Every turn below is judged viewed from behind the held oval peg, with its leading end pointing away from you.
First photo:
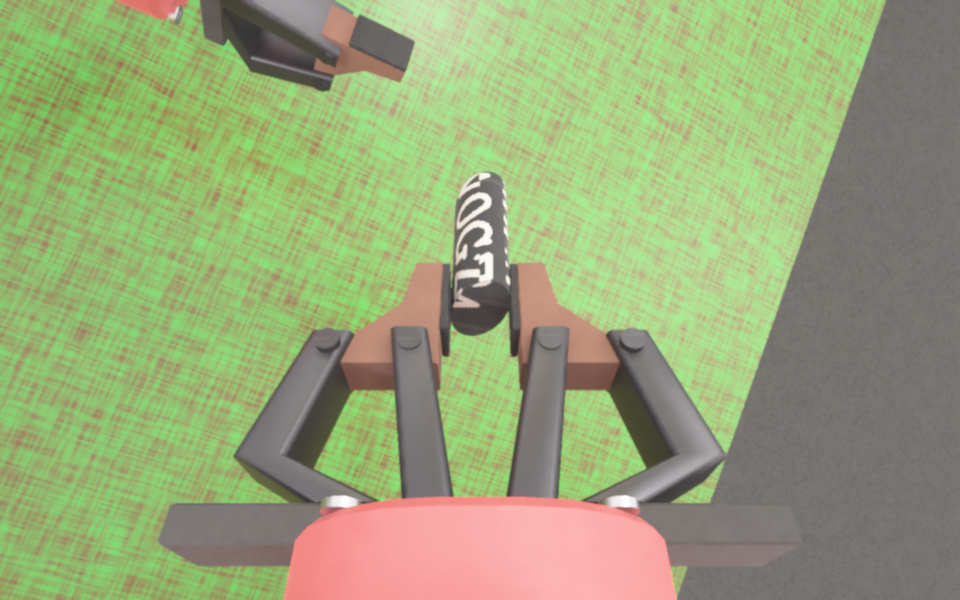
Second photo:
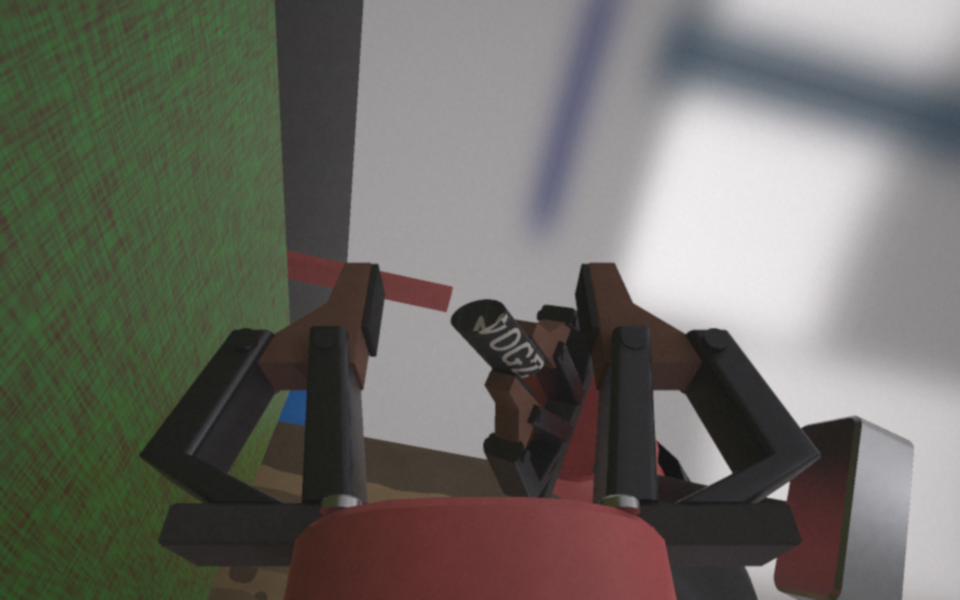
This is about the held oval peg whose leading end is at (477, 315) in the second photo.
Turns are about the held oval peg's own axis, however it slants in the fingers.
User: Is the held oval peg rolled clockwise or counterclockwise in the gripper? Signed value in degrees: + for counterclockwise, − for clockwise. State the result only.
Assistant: -18
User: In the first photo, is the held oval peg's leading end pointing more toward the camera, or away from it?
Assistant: away
